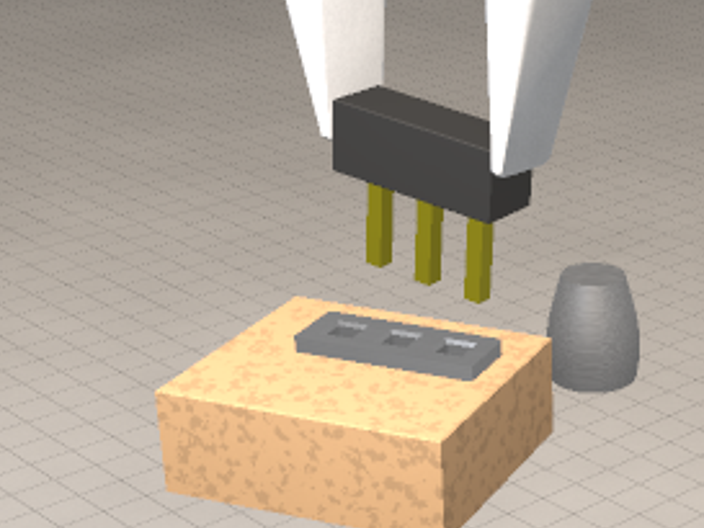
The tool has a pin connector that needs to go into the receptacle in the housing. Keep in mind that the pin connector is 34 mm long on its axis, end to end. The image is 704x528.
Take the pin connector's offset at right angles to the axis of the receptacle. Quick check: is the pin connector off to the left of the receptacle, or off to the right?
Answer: It's off to the right.

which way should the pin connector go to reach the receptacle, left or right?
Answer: left

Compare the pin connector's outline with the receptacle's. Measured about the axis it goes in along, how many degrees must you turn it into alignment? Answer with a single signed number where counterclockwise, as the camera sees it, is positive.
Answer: +12 degrees

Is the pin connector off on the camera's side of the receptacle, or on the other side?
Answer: the camera's side

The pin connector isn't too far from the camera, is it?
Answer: No, it isn't.

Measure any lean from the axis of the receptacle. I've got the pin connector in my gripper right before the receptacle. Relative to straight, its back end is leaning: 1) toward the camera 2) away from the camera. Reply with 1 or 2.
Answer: 1

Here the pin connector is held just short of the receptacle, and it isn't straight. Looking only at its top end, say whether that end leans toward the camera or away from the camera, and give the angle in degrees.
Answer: Toward the camera, 3°

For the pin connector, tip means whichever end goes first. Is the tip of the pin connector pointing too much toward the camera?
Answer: No

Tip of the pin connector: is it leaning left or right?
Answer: Left.

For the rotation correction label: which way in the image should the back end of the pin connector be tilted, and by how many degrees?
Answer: Left, 4°

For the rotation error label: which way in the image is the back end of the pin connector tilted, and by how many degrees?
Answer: Right, 4°
